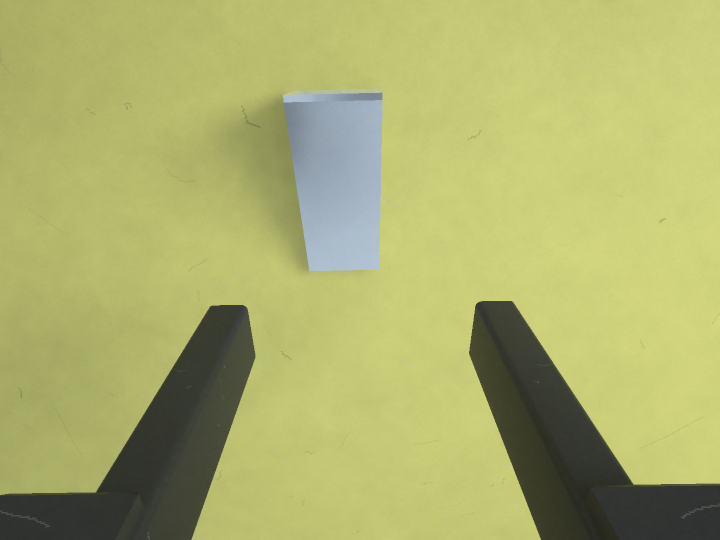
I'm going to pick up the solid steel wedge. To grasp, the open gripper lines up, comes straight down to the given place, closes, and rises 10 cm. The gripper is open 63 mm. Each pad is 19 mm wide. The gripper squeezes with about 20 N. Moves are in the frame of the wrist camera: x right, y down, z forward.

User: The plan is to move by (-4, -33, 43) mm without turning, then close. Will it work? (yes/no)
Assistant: yes
